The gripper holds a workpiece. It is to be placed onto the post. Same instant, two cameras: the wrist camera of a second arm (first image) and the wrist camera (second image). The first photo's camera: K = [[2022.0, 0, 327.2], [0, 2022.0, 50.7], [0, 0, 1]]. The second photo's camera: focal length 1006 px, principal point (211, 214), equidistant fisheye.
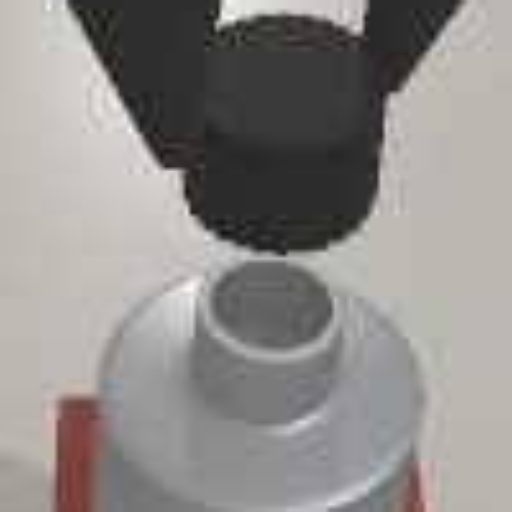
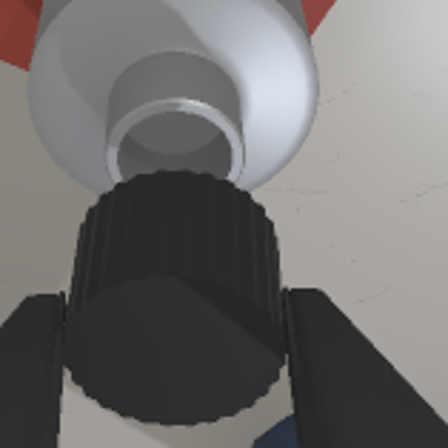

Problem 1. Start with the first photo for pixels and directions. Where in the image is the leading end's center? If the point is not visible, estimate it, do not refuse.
(279, 184)
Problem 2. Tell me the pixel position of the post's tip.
(271, 304)
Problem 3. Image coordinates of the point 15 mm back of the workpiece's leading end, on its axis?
(284, 115)
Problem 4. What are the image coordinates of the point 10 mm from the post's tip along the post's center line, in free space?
(276, 262)
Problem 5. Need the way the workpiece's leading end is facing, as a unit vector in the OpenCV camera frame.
[-0.06, 0.76, 0.65]
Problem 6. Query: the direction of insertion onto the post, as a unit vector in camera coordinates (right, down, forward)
[-0.10, 0.77, 0.63]
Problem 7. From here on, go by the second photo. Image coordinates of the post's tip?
(175, 159)
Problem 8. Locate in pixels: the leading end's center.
(177, 249)
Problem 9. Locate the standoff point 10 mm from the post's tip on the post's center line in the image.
(175, 194)
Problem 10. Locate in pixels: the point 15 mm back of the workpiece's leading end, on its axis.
(175, 317)
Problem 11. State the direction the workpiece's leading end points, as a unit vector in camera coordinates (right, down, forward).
[0.00, -0.64, 0.77]
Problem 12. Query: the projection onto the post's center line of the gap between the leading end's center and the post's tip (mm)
26
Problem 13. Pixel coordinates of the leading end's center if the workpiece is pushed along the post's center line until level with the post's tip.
(175, 150)
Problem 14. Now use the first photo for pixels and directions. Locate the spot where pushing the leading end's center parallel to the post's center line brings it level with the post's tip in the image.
(266, 296)
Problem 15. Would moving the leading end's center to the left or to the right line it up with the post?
Right
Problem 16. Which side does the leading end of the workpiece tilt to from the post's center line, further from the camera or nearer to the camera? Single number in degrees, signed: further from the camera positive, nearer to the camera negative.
1
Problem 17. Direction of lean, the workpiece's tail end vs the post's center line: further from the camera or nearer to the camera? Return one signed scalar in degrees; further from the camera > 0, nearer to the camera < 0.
-1
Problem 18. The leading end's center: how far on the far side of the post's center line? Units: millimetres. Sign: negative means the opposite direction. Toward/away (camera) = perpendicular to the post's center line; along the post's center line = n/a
2
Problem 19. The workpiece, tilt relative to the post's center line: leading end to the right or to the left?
Right
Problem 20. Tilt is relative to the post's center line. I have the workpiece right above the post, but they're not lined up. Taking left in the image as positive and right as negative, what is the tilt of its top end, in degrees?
2°
